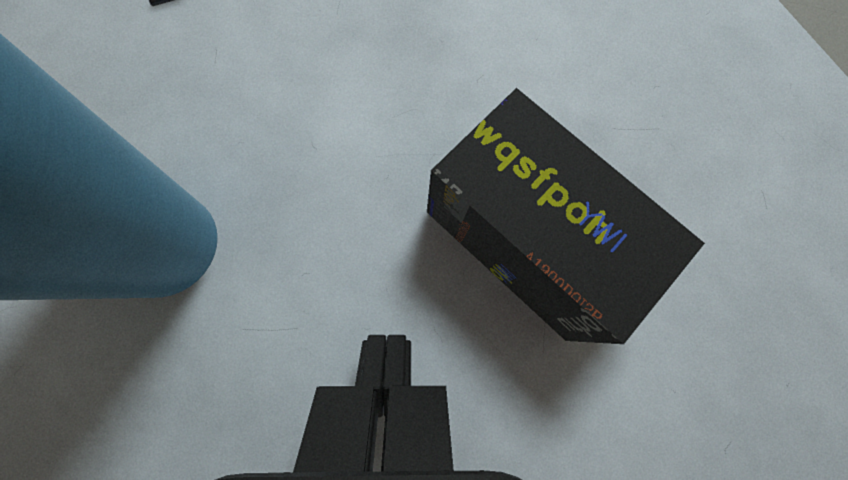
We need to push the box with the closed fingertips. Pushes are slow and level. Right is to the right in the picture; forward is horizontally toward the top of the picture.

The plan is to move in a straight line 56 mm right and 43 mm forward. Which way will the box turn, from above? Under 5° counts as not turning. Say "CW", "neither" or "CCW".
neither

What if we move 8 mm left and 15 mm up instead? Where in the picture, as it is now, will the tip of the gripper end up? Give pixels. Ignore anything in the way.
(360, 350)

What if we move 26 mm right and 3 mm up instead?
(456, 348)
